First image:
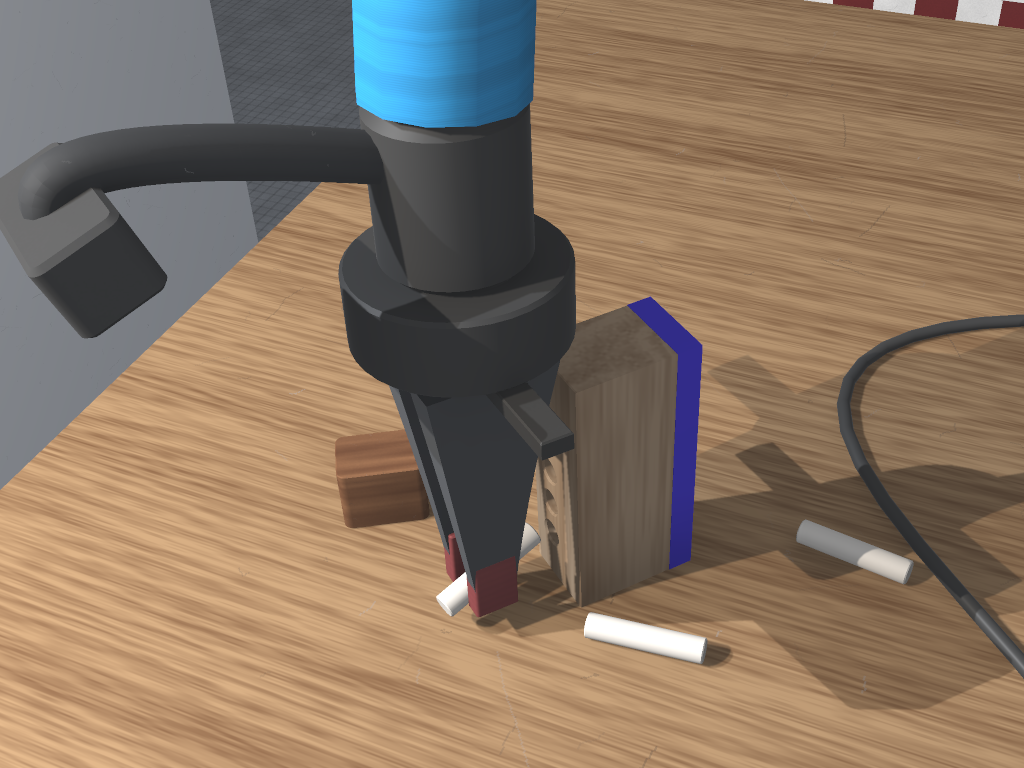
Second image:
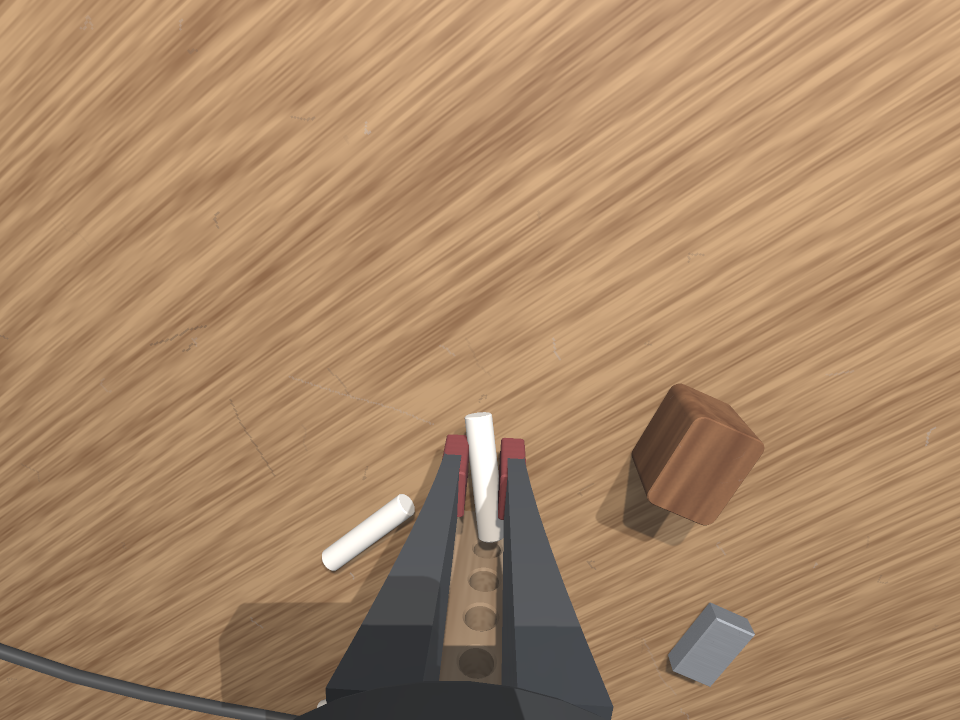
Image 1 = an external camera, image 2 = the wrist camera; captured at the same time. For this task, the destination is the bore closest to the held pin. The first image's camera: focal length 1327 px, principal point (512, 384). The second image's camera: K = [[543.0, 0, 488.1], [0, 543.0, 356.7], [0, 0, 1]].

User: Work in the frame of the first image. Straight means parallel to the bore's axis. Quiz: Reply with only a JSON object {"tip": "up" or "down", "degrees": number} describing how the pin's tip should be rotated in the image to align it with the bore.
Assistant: {"tip": "down", "degrees": 17}
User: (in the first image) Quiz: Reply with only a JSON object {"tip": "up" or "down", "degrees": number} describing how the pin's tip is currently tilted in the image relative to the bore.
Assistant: {"tip": "up", "degrees": 17}
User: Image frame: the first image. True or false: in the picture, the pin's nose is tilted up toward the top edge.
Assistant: True
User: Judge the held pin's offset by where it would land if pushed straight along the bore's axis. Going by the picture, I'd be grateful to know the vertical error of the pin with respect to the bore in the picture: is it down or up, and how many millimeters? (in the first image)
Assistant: Up, 3 mm
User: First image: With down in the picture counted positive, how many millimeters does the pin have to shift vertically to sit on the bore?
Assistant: 3 mm
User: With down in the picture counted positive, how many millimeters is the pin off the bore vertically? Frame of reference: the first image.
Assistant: -3 mm
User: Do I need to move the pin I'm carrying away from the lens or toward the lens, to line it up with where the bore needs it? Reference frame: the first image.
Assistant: I need to move it away from the lens.
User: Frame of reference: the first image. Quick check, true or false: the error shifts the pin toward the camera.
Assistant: True
